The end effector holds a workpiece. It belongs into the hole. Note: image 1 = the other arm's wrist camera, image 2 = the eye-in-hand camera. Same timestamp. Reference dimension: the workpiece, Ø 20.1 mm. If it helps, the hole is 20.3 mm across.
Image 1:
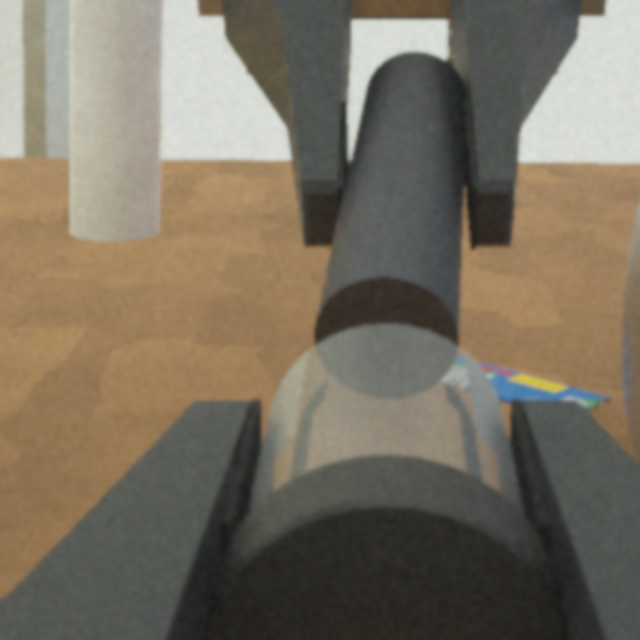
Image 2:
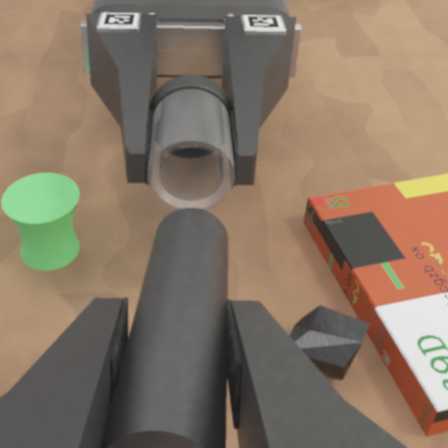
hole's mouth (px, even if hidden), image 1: (386, 437)
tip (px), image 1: (386, 339)
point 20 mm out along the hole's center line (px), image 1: (386, 369)
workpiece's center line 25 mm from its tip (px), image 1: (397, 247)
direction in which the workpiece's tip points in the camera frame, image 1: [-0.07, 0.41, -0.91]
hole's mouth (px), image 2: (191, 178)
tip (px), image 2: (191, 241)
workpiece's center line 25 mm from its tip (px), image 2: (185, 288)
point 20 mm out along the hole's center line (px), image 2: (191, 217)
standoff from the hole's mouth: 30.6 mm
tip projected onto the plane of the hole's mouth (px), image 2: (191, 178)
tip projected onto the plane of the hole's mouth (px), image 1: (386, 437)
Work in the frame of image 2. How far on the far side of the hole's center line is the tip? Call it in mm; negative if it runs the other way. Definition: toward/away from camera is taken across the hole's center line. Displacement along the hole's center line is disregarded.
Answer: 0.0
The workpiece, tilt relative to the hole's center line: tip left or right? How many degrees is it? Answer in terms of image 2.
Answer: 4° right
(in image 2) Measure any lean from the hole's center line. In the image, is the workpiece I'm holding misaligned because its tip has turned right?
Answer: Yes
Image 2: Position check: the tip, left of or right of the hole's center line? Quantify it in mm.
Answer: 0.0 mm
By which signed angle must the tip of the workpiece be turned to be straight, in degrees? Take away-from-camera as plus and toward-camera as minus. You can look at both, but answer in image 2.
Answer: -14°
